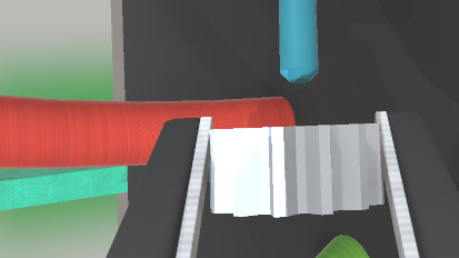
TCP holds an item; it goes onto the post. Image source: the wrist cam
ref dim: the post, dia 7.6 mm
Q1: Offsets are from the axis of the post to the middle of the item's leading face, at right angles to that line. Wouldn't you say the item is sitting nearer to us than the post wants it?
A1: Yes

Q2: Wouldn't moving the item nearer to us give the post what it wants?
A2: No

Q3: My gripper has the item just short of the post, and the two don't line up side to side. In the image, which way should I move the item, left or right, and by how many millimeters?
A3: Right, 1.0 mm

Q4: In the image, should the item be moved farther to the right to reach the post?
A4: Yes

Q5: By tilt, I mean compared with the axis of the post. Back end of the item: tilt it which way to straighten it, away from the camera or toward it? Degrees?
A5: Toward the camera, 11°

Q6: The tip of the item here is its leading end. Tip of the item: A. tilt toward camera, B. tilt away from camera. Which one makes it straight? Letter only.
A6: B
